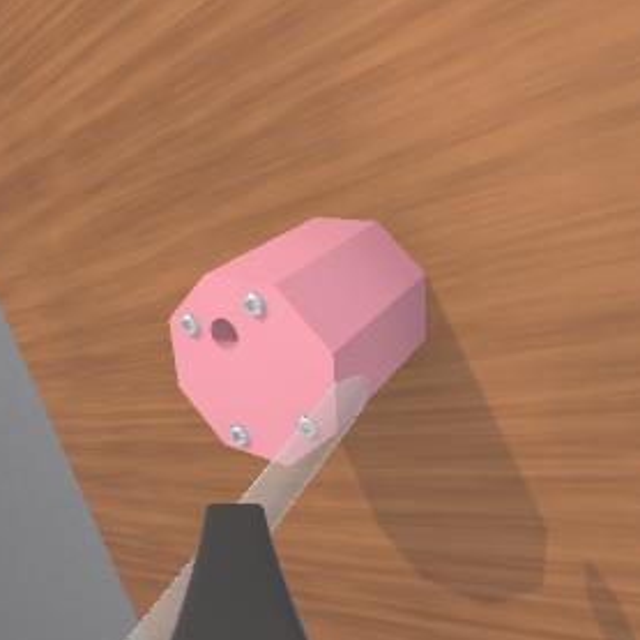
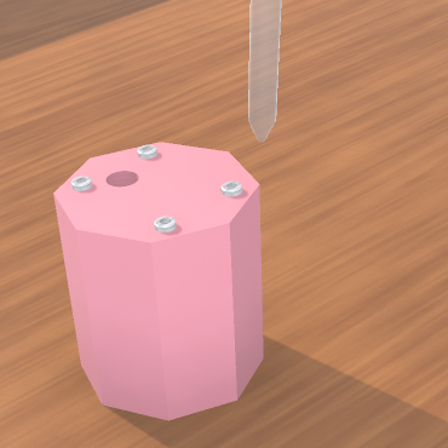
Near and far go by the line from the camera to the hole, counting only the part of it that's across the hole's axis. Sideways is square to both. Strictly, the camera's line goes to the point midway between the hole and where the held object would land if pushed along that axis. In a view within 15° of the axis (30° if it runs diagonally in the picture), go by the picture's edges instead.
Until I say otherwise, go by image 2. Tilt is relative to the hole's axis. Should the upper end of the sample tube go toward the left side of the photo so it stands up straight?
Yes

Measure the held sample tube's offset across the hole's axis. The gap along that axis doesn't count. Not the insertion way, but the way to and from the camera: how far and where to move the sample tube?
12.7 mm closer to the camera

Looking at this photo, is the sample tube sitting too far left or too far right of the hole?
It's sitting too far right.

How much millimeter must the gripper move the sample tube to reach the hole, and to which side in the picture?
41.9 mm to the left

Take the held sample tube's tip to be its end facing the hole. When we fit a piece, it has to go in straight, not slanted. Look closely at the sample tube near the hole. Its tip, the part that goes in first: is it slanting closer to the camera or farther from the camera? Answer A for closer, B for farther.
B

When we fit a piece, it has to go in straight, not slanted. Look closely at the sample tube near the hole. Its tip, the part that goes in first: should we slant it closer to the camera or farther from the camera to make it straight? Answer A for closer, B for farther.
A
